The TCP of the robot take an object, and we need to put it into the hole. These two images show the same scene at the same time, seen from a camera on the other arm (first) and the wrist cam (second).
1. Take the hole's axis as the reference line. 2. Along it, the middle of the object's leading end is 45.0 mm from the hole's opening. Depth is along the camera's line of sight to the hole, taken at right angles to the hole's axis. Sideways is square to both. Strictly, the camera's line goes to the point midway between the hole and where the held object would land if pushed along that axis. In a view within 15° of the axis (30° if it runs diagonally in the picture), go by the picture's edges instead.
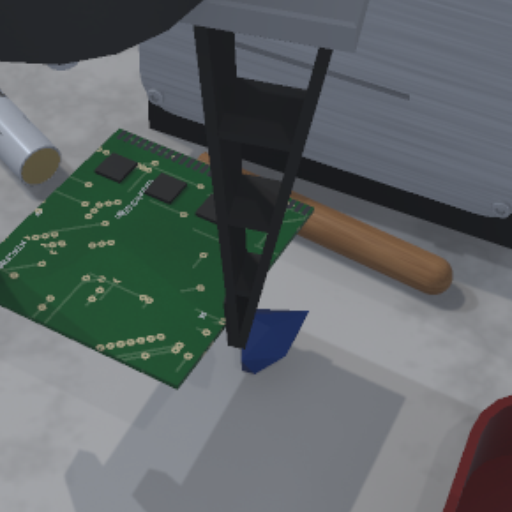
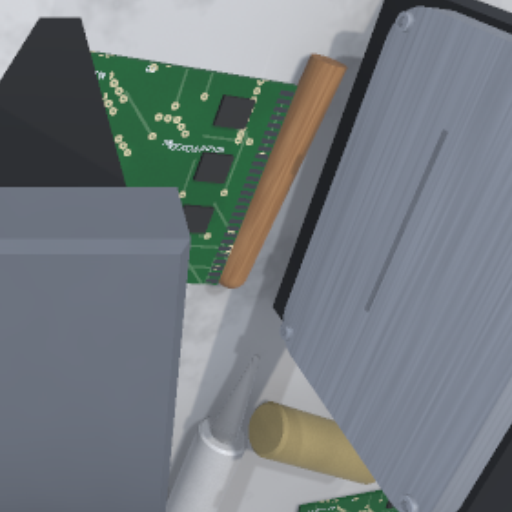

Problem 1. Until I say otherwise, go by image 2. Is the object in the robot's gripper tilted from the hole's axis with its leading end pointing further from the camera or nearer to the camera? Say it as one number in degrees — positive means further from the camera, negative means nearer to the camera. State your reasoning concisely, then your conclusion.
Leading end at [253, 190]
30 mm back along its center line: [142, 180]
If it were straight, that would be at [137, 185]
The difference has a component of 4.4 px nearer to the camera
At about 1.52 px/mm, that's 4.4 / 1.52 = 2.9 mm
Its tail end leans asin(2.9 / 30) = 6° that way, so its leading end points further from the camera
Answer: +6
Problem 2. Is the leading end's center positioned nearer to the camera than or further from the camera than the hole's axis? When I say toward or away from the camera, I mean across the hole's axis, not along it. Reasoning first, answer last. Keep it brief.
Image 2: leading end at [253, 190], hole at [403, 226]
Image 1: leading end at [214, 168], hole at [311, 67]
Let g be the gap along the axis, d the offset away from image 2's camera, and s the offset downward in image 2
s ≈ -7.5 mm
In image 2 it looks 32.9 mm out along the axis: 0.77 g + 0.64 d + 0.02 s = 32.9
In image 1 it looks -6.5 mm across the axis (right is positive): 0.77 d + 0.63 s = -6.5
Solving: g = 44.8 mm, d = -2.3 mm
Answer: nearer
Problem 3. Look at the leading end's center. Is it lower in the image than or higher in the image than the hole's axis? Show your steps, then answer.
Leading end at [253, 190], hole at [403, 226]
Gap along the axis ≈ 45.0 mm
Pushed straight in, it lands at [410, 198]
Its miss has a component of 28.7 px toward the top of the picture
Scale that way ≈ 3.83 px/mm
Offset = 28.7 / 3.83 = 7.5 mm
Answer: higher
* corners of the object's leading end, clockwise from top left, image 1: [122, 128], [311, 205], [311, 210], [122, 133]
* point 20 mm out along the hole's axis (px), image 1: [282, 112]
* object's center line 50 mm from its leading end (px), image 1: [101, 294]
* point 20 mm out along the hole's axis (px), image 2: [336, 224]
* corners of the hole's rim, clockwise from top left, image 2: [442, 130], [447, 133], [368, 311], [364, 307]
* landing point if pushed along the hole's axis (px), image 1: [284, 64]
